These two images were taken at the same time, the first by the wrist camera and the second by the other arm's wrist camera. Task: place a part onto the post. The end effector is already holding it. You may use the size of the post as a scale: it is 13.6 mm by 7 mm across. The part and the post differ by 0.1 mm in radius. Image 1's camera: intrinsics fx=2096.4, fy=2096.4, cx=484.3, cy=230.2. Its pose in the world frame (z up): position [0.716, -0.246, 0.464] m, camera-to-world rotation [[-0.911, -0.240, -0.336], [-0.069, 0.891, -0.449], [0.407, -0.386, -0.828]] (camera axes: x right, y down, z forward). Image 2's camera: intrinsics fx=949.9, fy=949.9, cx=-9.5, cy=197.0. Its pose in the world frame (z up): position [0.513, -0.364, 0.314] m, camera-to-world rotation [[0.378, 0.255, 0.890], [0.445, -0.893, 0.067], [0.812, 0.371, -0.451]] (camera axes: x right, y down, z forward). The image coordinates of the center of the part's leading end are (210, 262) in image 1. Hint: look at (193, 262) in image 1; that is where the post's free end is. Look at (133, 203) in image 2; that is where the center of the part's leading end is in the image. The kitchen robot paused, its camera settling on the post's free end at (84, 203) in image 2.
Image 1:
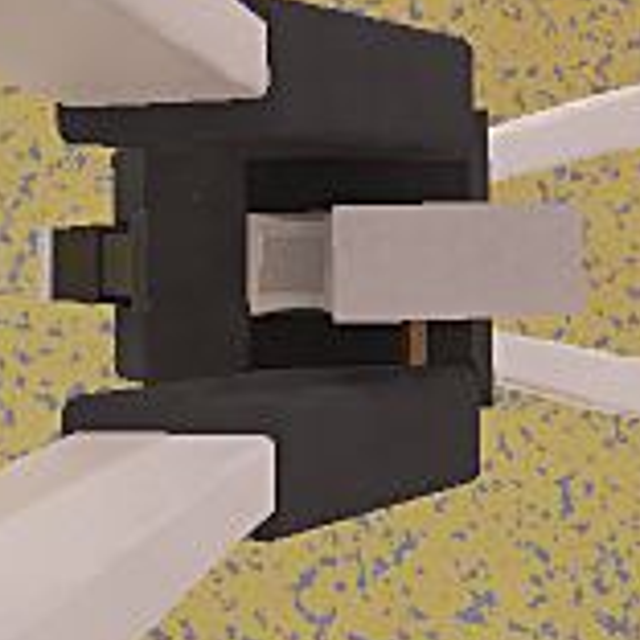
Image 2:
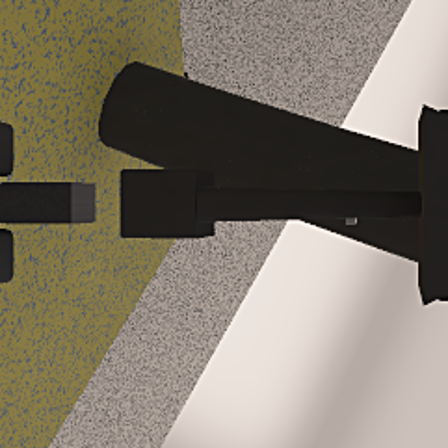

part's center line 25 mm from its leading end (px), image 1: (269, 262)
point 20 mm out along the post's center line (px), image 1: (235, 262)
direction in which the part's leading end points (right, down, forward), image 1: [-0.35, 0.02, 0.94]
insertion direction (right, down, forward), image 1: [-0.35, 0.01, 0.94]
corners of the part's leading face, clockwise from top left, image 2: (119, 169), (145, 172), (145, 234), (119, 238)
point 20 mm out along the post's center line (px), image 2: (200, 203)
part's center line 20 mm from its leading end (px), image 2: (254, 203)
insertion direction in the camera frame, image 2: [-0.92, 0.00, 0.39]
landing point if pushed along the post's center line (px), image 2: (84, 203)
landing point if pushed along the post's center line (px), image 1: (193, 262)

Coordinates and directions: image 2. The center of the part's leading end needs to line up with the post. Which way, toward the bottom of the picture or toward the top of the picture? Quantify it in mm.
0.1 mm up

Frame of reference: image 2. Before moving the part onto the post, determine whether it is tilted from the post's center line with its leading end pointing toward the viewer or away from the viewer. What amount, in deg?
0°

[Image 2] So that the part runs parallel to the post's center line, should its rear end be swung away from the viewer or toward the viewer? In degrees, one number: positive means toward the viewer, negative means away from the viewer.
0

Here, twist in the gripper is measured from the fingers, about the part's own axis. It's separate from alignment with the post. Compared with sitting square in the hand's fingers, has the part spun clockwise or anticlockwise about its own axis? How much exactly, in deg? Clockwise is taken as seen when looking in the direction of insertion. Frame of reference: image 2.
0°

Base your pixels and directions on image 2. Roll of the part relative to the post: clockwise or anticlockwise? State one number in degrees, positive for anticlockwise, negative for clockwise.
0
